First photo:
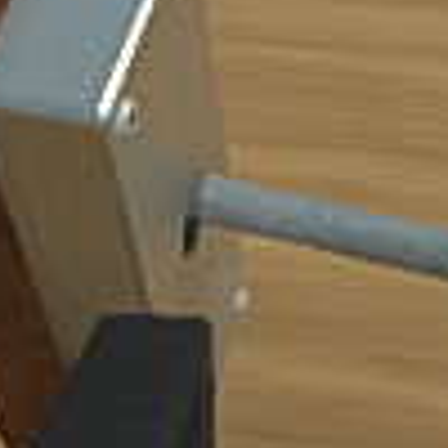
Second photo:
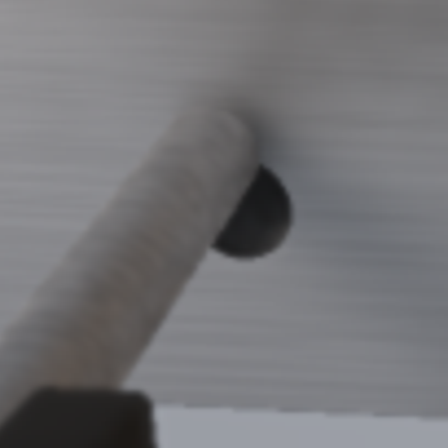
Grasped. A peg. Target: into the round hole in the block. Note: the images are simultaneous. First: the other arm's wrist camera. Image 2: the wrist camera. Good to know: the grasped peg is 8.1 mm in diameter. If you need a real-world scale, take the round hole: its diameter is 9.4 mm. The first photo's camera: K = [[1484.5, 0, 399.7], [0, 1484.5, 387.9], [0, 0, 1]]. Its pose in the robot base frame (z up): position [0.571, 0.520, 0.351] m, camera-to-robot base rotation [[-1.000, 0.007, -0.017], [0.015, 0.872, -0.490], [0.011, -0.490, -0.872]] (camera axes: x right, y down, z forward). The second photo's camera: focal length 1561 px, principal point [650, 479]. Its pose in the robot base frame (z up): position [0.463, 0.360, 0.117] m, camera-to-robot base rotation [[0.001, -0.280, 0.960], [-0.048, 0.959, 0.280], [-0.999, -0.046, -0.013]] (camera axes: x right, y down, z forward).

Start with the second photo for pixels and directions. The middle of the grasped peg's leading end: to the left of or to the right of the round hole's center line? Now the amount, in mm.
1.3 mm left

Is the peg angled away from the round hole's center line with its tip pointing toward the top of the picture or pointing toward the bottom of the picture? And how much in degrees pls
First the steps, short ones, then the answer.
Tip at [213, 149]
30 mm back along its center line: [99, 309]
If it were straight, that would be at [103, 288]
The difference has a component of 22.3 px toward the bottom of the picture
At about 13.68 px/mm, that's 22.3 / 13.68 = 1.6 mm
Its back end leans asin(1.6 / 30) = 3° that way, so its tip points toward the top of the picture
Final answer: 3 degrees up

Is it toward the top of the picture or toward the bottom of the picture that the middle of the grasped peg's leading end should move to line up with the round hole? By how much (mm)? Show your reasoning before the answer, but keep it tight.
Tip at [213, 149], round hole at [238, 208]
Gap along the axis ≈ 0.3 mm
Pushed straight in, it lands at [214, 148]
Its miss has a component of 60.9 px toward the top of the picture
Scale that way ≈ 11.3 px/mm
Offset = 60.9 / 11.3 = 5.4 mm
Final answer: 5.4 mm down

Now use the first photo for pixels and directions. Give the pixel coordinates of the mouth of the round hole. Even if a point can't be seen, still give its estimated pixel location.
[191, 228]

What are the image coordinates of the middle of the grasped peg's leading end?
[202, 197]

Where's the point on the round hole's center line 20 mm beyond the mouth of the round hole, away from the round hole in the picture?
[310, 251]

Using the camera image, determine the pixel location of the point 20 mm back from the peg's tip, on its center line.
[318, 224]

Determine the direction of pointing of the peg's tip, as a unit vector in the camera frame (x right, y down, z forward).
[-0.96, -0.24, 0.14]

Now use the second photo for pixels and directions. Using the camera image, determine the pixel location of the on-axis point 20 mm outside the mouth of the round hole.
[175, 300]

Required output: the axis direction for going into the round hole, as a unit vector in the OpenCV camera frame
[0.01, -0.50, 0.87]

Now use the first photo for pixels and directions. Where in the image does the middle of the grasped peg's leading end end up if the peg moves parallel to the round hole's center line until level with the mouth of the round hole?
[199, 196]
